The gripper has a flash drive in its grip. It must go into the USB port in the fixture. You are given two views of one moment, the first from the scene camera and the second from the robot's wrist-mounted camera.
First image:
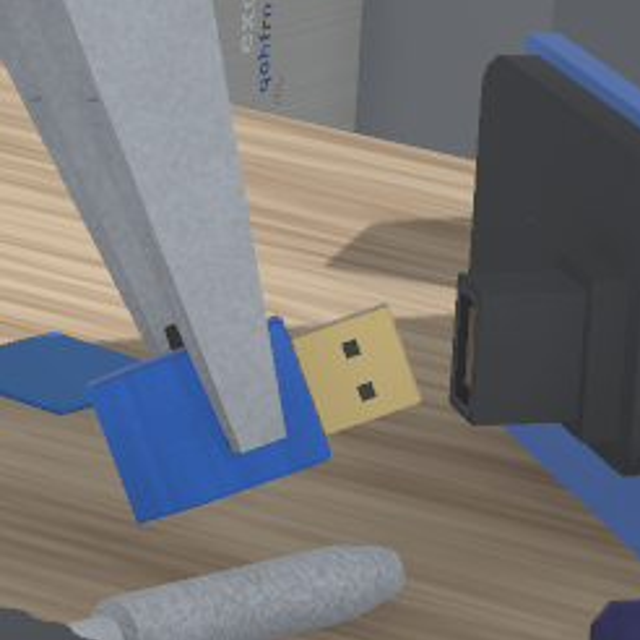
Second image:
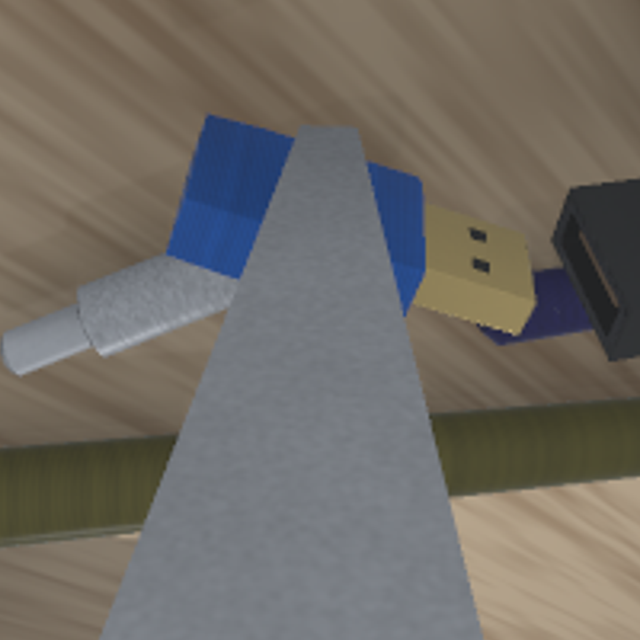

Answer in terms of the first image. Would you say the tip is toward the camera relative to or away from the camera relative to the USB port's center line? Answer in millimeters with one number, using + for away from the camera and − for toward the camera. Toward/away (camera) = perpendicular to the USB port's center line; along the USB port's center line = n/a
0.0
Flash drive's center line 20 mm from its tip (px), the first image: (240, 408)

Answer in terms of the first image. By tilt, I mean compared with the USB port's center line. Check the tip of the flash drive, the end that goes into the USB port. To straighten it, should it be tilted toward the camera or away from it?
Away from it

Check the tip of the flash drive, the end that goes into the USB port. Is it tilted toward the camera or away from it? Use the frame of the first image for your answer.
Toward the camera
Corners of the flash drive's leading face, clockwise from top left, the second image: (526, 232), (537, 302), (519, 337), (510, 266)
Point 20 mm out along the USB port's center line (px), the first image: (300, 354)
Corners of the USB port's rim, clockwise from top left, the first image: (461, 290), (476, 304), (468, 408), (454, 394)
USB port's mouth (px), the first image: (465, 349)
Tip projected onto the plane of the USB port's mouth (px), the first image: (465, 349)
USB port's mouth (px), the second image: (589, 273)
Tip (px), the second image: (523, 283)

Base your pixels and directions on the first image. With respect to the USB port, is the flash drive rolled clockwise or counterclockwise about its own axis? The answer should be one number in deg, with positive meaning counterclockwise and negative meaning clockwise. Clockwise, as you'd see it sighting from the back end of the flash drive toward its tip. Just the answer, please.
+14.0
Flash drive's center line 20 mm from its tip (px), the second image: (337, 226)

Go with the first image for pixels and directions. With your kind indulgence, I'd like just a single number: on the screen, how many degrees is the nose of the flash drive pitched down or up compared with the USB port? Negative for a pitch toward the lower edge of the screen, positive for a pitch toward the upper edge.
+17.4°

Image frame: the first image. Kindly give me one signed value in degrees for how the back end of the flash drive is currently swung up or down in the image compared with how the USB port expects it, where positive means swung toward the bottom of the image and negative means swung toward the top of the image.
+17.4°

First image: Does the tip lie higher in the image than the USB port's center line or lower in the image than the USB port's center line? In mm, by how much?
0.0 mm
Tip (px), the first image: (404, 351)
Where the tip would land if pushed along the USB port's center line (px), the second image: (589, 272)
